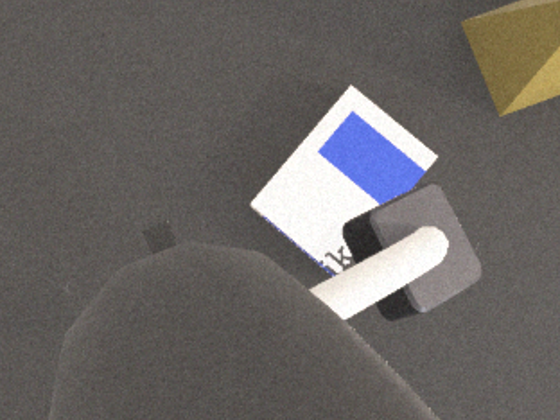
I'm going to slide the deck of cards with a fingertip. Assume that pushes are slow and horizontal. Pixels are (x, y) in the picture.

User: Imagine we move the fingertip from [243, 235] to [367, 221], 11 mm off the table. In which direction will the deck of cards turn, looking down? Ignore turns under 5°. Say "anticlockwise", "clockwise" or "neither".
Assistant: anticlockwise
